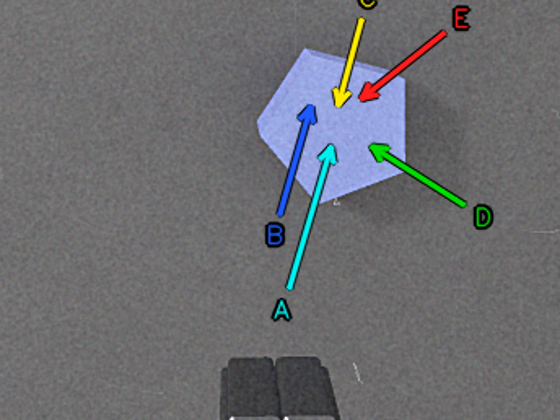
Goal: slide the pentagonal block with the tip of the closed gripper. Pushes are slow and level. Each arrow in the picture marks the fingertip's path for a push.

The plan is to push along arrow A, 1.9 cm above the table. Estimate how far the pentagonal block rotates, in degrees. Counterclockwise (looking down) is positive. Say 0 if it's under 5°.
0
